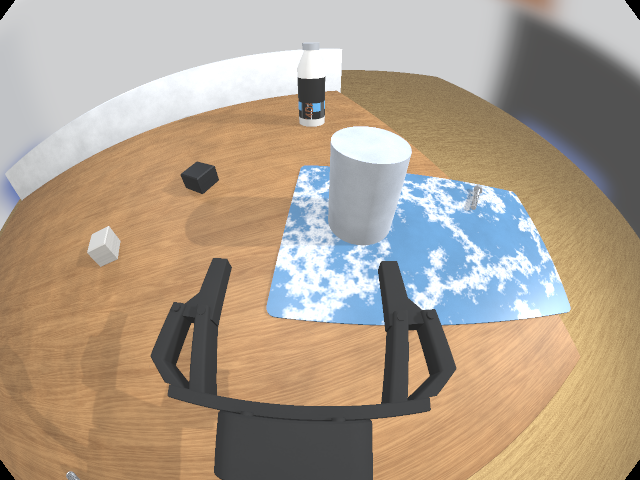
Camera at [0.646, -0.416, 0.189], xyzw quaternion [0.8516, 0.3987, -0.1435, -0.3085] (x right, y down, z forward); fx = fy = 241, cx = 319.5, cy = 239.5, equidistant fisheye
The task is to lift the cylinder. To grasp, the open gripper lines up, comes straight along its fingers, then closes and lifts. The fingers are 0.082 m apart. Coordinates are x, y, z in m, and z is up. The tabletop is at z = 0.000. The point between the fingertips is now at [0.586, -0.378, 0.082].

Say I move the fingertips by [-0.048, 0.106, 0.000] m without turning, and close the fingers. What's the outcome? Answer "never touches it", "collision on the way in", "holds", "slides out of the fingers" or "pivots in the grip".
holds

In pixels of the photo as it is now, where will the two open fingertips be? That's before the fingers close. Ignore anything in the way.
[320, 159] and [414, 164]

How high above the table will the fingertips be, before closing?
0.083 m
